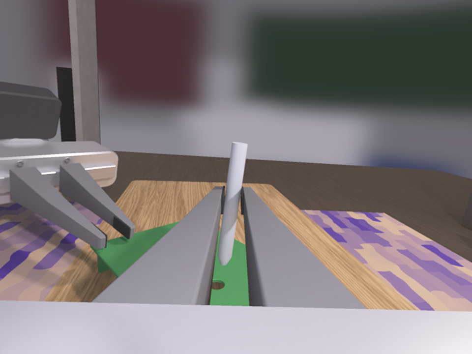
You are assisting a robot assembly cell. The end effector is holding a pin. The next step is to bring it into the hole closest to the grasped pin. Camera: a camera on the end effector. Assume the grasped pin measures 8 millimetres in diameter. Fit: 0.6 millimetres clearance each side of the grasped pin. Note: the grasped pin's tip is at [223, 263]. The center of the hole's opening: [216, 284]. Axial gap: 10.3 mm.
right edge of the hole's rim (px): [224, 284]
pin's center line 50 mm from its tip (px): [235, 177]
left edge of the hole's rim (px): [208, 283]
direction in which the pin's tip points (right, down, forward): [-0.13, 0.97, 0.22]
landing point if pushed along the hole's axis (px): [222, 279]
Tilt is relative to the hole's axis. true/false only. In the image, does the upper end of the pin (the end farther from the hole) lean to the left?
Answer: false
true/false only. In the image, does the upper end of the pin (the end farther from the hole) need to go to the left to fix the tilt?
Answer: true
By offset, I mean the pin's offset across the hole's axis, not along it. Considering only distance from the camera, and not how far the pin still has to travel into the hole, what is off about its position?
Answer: It is too far from the camera
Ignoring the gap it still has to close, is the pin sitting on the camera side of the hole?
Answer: No
